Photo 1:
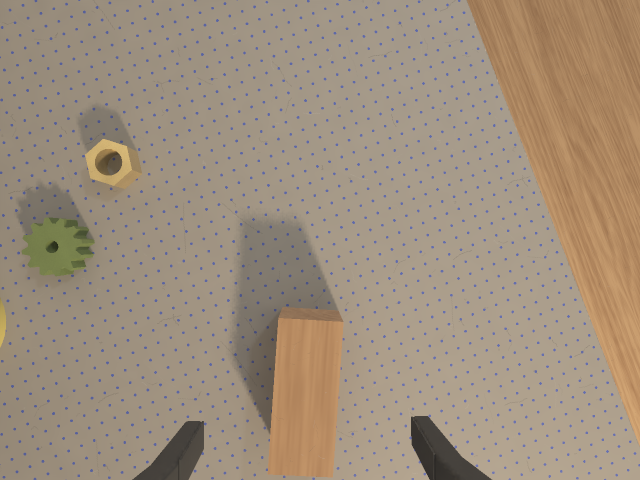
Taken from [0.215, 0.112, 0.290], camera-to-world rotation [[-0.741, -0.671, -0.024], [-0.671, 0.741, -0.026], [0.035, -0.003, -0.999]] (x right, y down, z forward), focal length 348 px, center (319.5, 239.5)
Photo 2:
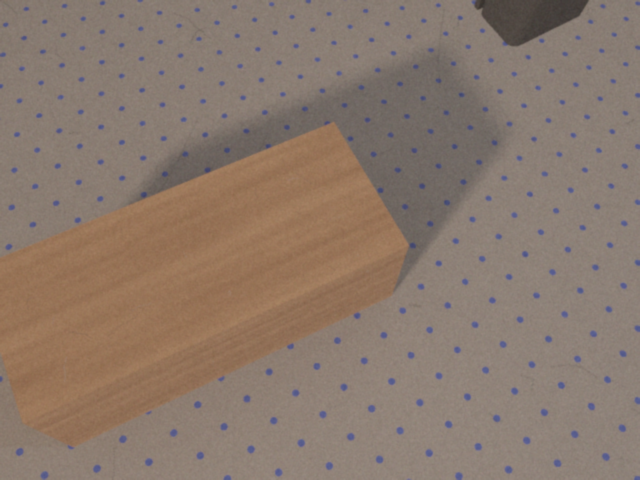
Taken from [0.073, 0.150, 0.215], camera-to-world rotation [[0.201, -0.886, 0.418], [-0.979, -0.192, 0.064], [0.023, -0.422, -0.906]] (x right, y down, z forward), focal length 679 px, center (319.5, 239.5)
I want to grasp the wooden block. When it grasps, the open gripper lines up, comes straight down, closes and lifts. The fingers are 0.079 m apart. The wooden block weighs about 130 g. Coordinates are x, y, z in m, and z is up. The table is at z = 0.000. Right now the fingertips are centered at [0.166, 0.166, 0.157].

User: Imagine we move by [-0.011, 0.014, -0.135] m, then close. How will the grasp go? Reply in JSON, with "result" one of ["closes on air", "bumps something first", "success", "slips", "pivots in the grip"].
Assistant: {"result": "success"}

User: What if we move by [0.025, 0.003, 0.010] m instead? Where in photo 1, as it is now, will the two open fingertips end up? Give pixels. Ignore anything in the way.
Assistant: [136, 410] and [363, 405]

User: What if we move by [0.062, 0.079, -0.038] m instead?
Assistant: [17, 430] and [186, 426]

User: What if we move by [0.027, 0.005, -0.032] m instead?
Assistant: [173, 366] and [342, 363]

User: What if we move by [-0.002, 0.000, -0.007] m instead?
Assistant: [213, 429] and [410, 424]

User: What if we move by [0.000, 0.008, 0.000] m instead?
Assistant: [190, 450] and [397, 445]

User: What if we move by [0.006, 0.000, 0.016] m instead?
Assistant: [176, 449] and [411, 443]

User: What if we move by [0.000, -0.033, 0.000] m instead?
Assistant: [262, 370] and [467, 366]
